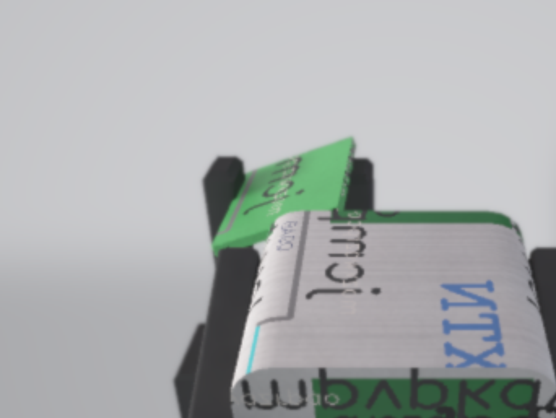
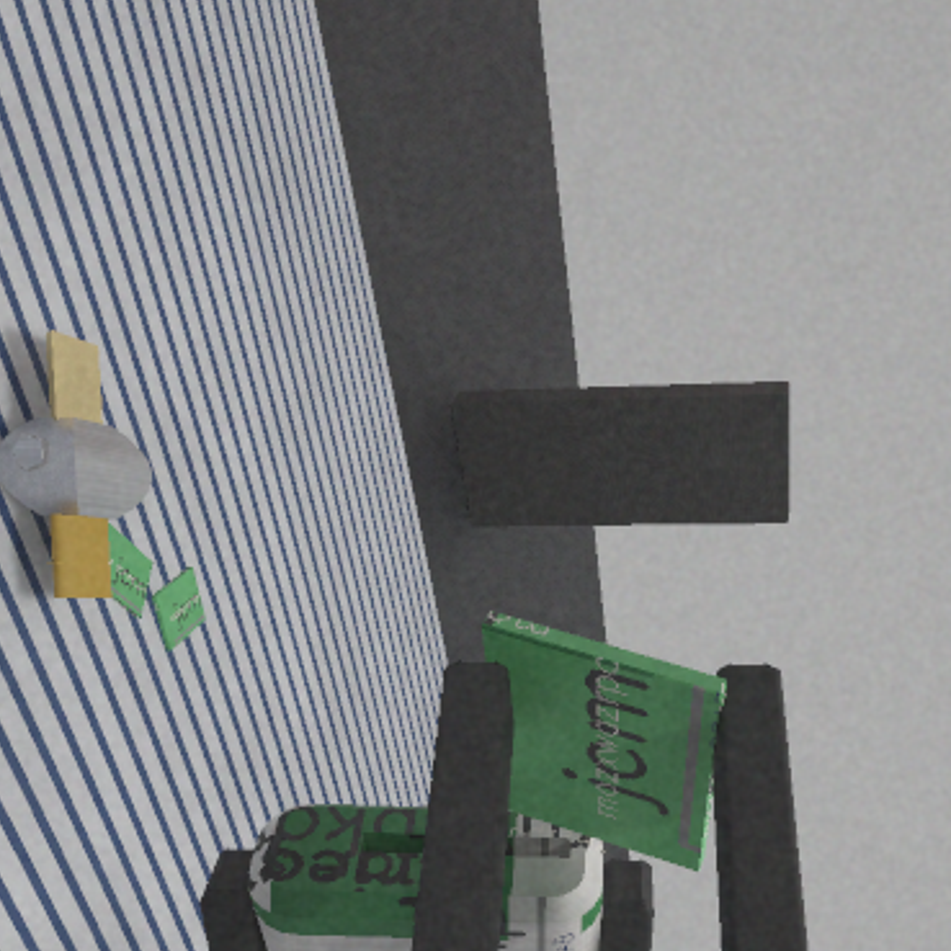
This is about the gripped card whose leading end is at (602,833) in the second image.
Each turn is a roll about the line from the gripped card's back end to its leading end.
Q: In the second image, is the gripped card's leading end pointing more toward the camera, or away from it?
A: away

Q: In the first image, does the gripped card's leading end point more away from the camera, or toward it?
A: toward

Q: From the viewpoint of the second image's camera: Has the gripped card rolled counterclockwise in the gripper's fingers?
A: no

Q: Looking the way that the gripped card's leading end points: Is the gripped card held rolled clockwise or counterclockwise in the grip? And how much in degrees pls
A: 20.4° clockwise

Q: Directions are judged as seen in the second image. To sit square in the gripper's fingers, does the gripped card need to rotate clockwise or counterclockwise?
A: counterclockwise
